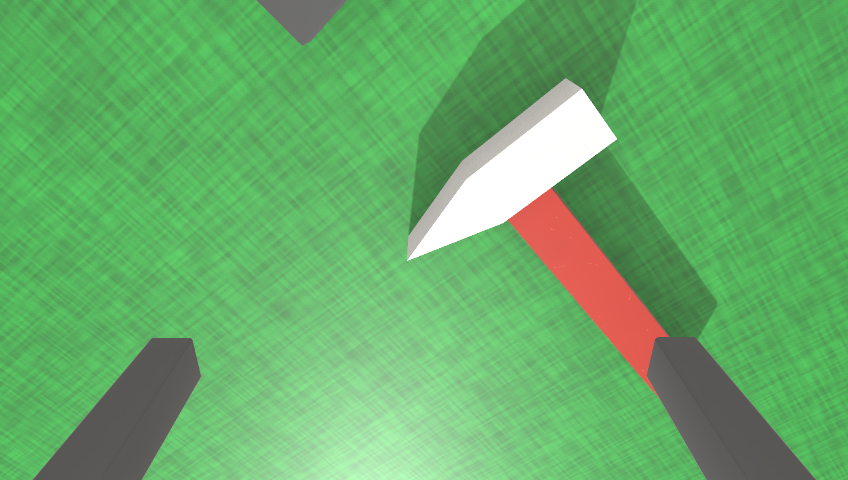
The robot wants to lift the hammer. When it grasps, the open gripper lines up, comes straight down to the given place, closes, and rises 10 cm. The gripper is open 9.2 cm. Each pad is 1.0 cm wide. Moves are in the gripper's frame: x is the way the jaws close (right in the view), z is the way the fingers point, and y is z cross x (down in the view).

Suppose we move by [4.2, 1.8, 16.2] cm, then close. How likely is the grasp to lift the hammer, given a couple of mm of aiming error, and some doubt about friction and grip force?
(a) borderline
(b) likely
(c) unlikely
a

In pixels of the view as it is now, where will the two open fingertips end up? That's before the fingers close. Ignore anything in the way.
[416, 179] and [601, 179]

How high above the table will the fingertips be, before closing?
1.3 cm

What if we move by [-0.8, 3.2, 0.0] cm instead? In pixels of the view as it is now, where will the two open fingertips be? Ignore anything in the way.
[187, 471] and [588, 470]

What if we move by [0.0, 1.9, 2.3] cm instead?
[246, 360] and [601, 360]
